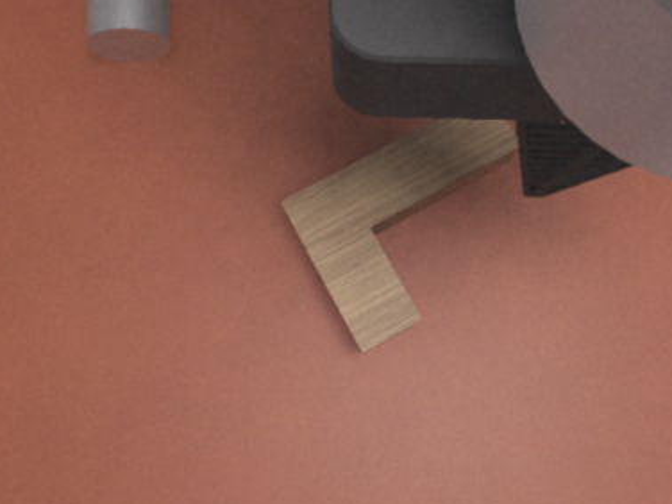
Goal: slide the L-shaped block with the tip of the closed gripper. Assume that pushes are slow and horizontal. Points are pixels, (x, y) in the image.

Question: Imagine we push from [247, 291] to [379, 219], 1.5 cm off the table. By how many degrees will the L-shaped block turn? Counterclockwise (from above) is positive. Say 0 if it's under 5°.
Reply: 0
